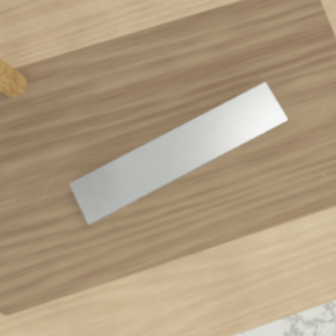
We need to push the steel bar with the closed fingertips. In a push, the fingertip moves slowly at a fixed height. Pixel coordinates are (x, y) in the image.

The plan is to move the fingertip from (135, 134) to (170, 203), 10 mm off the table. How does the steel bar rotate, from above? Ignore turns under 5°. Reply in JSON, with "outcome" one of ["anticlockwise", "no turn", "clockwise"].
{"outcome": "anticlockwise"}
